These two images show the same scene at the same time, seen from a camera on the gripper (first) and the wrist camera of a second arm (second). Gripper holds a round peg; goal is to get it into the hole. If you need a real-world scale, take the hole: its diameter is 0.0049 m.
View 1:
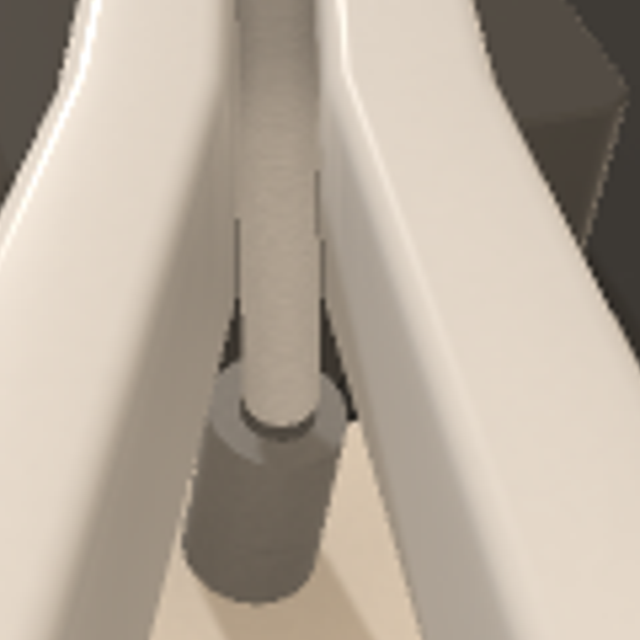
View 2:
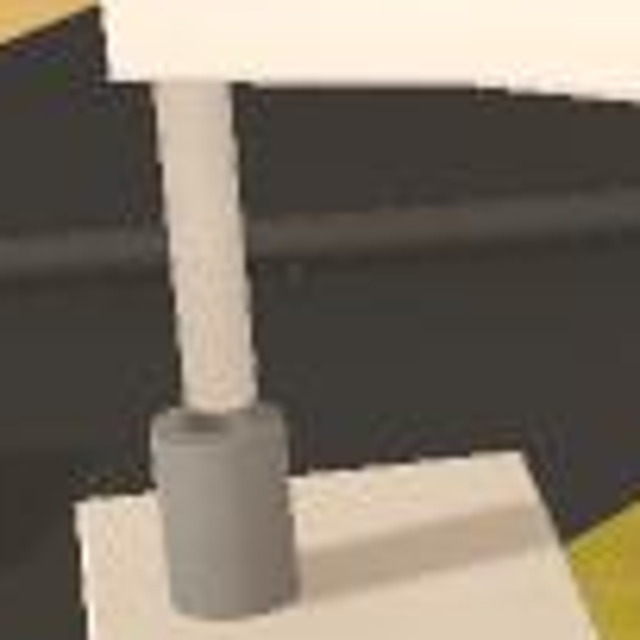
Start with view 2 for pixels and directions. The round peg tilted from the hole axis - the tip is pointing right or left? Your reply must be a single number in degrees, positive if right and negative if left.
-1
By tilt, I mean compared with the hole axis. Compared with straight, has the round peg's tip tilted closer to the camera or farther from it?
Farther from the camera.
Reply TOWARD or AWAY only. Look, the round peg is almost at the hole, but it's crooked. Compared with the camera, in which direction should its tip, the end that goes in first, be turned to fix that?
TOWARD
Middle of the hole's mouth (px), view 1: [277, 410]
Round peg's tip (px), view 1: [281, 398]
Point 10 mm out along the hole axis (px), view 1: [301, 293]
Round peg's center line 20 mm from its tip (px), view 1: [277, 158]
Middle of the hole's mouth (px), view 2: [216, 421]
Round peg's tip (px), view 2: [221, 398]
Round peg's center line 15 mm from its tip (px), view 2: [201, 192]
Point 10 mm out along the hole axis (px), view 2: [200, 277]
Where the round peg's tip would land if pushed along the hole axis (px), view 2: [223, 421]
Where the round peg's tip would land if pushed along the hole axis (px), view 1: [277, 416]
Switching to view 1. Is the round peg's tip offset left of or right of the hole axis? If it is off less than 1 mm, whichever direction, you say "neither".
neither
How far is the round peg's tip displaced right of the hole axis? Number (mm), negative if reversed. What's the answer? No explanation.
0.1
